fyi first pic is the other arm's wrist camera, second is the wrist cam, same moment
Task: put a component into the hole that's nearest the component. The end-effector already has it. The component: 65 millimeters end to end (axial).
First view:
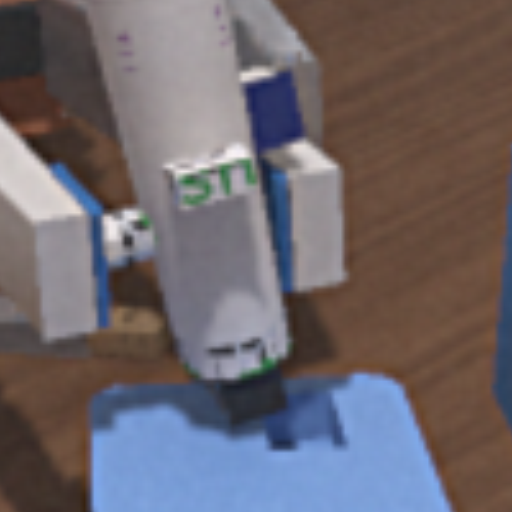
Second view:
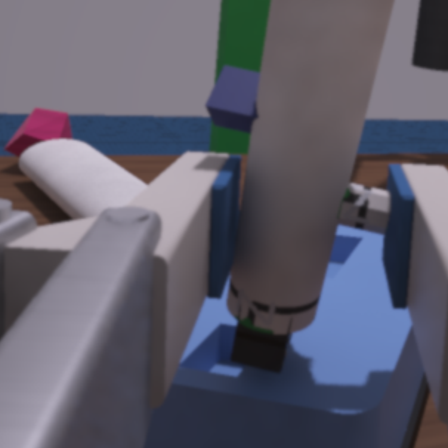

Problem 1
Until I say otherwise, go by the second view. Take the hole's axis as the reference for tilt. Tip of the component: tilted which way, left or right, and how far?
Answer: 10° to the left
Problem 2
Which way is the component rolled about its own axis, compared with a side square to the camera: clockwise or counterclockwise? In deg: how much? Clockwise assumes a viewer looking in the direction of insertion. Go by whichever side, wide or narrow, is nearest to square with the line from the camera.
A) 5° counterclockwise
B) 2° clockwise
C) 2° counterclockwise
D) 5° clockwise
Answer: D
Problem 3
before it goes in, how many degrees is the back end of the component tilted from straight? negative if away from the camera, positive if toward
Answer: +4°
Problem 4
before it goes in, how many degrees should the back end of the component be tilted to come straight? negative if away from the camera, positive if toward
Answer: -4°
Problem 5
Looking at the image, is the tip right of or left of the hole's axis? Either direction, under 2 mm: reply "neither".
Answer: right
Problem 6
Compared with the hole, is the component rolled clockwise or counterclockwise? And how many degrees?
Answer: 10° counterclockwise
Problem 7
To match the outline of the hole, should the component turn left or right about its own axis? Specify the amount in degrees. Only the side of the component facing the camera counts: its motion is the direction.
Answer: 10° left
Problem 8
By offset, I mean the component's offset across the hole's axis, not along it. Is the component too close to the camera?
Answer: Yes.
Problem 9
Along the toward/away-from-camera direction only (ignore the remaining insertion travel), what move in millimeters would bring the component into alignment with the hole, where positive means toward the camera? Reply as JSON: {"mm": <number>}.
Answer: {"mm": -5}
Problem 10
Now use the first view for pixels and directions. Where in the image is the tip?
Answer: (245, 398)
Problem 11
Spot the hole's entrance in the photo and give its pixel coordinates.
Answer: (301, 420)
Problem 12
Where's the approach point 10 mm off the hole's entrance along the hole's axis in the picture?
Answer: (300, 355)
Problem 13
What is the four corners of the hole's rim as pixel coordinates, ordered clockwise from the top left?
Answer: (257, 394), (330, 391), (348, 446), (269, 450)
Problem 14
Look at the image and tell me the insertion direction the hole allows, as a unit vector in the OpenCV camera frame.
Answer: [0.03, 0.97, 0.23]
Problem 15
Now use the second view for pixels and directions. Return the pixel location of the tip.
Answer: (263, 345)
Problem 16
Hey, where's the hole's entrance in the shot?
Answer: (227, 347)
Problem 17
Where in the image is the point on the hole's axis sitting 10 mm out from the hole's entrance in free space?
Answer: (227, 295)
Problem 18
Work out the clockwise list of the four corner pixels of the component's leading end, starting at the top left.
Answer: (249, 320), (293, 330), (279, 373), (231, 361)
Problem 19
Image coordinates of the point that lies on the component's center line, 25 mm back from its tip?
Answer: (290, 212)
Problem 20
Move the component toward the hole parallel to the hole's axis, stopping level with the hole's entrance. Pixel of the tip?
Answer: (263, 360)
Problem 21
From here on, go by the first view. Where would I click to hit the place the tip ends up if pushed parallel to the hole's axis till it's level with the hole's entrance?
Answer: (246, 415)
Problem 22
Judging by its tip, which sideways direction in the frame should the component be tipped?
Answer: Left
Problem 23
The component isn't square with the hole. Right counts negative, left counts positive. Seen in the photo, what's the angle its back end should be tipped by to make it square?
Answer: -11°
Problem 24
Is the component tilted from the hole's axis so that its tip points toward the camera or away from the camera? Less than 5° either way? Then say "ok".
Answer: ok
